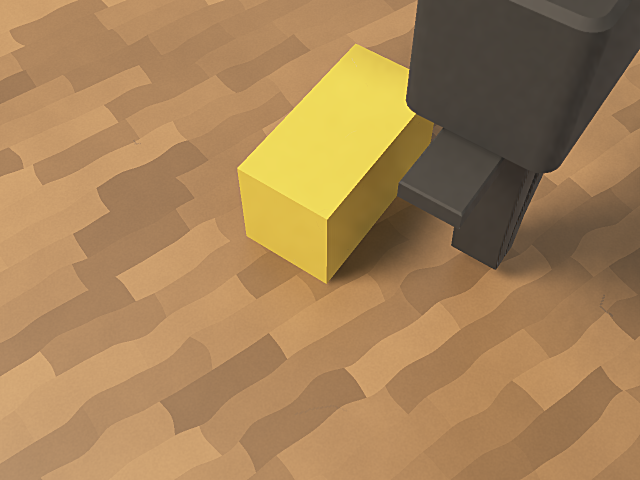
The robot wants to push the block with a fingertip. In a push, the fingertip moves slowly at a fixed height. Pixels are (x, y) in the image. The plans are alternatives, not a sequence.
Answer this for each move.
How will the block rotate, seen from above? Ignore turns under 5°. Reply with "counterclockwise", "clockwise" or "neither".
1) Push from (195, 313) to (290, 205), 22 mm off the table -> neither
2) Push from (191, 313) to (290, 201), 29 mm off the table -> neither
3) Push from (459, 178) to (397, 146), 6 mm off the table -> counterclockwise
